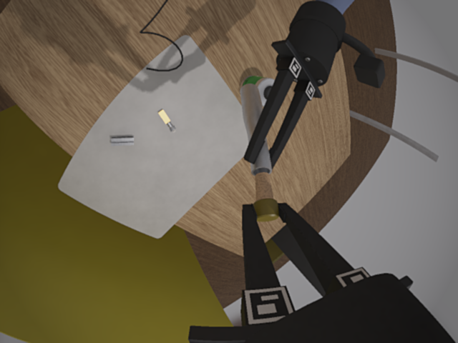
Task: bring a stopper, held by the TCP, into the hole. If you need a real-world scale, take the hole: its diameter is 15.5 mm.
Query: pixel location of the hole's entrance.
x=261, y=172
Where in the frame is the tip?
x=262, y=175
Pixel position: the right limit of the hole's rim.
x=270, y=170
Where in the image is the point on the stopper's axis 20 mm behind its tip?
x=264, y=196
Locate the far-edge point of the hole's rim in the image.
x=262, y=175
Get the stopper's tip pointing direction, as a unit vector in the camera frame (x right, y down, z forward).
[-0.02, -0.87, 0.49]
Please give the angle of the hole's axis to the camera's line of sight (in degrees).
61
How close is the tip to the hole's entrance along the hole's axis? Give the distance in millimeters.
4 mm
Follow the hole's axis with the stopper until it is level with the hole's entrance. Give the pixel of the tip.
x=261, y=172
